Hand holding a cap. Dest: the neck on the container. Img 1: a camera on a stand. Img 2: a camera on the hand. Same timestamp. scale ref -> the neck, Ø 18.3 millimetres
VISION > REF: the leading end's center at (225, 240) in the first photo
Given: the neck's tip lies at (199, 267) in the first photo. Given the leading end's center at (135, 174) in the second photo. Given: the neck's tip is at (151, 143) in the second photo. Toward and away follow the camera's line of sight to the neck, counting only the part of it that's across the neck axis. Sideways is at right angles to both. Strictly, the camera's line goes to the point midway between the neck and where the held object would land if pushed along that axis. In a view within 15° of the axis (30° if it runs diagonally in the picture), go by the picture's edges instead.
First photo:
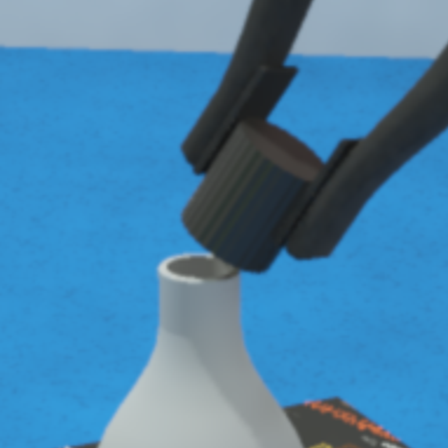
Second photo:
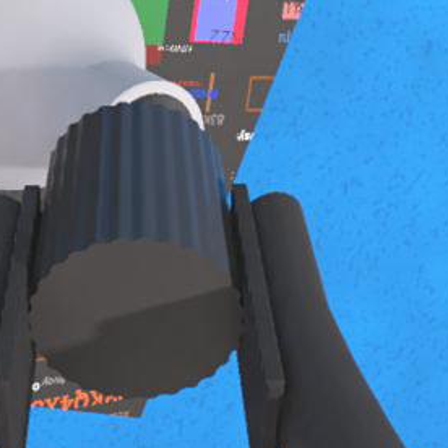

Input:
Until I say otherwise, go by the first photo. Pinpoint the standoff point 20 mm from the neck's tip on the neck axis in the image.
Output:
(199, 181)
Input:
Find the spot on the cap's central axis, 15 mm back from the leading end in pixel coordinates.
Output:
(260, 188)
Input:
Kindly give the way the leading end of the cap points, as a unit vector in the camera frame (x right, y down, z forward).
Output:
[-0.57, 0.72, 0.38]
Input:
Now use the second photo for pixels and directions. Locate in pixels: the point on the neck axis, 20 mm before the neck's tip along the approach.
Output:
(230, 193)
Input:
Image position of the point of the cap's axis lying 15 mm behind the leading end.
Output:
(135, 253)
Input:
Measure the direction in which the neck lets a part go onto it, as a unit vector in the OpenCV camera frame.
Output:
[-0.47, -0.18, 0.87]
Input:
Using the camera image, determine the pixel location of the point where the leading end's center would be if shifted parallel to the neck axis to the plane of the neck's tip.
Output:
(109, 156)
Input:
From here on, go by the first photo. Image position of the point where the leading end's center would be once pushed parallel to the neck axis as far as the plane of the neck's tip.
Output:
(225, 272)
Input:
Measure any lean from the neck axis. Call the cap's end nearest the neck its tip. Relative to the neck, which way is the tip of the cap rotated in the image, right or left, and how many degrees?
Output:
Left, 30.9 degrees
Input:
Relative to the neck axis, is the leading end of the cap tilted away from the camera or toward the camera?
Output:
Away
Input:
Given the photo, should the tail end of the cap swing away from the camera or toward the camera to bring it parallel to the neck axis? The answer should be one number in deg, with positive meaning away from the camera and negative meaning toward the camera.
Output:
5.9
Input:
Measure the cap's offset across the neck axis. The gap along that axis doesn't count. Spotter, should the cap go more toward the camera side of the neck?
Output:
No
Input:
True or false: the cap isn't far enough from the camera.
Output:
True
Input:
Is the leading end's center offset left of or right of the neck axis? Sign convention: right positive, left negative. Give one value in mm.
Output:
5.6
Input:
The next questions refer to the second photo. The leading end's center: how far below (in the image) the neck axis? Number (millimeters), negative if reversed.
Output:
4.7
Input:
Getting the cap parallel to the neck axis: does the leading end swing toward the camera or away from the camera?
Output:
Toward
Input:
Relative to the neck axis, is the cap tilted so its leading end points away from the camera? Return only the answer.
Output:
Yes
